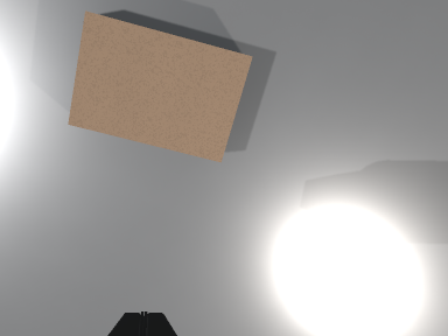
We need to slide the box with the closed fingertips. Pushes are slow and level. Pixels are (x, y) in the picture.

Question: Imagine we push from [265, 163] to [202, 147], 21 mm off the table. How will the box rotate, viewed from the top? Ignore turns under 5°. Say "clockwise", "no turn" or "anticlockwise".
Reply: clockwise
